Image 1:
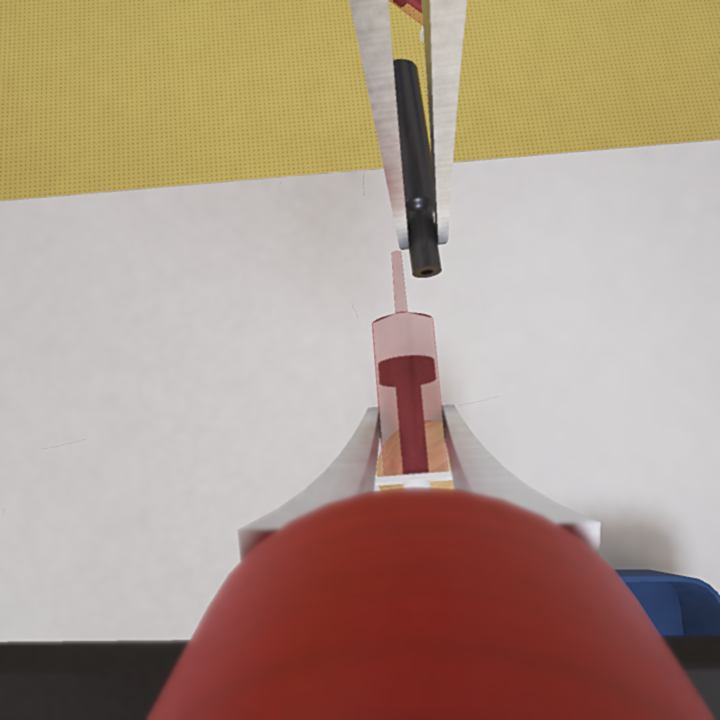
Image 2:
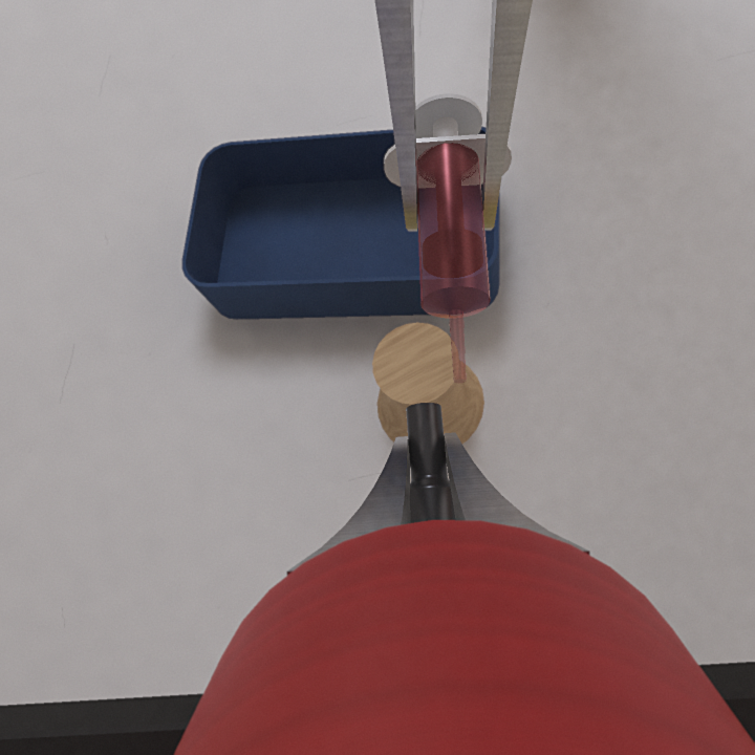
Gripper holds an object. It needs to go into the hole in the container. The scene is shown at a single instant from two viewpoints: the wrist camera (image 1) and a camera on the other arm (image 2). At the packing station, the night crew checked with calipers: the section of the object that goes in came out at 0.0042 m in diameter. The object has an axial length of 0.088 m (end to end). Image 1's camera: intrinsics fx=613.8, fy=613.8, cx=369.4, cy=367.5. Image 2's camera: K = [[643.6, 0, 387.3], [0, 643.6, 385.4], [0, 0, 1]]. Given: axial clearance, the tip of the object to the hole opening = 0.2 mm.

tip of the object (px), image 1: (396, 252)
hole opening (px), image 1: (427, 272)
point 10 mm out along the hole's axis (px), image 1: (430, 298)
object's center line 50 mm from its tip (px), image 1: (409, 405)
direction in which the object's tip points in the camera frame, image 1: [-0.07, -0.97, 0.23]
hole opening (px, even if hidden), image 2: (423, 408)
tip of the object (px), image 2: (459, 381)
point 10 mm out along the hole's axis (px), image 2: (421, 377)
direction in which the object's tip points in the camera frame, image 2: [0.02, 0.94, -0.34]
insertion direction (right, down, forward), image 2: [0.06, 0.94, -0.34]
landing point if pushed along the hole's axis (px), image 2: (460, 381)
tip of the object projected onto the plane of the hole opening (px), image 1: (396, 252)
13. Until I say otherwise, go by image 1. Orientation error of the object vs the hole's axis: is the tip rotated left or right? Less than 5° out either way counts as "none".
none
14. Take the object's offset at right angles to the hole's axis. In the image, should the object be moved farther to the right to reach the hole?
Yes
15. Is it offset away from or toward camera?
Toward
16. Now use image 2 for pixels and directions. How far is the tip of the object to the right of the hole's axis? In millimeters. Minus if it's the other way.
11.0
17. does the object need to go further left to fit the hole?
yes
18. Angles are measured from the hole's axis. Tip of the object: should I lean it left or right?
Right.
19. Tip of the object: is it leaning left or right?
Left.
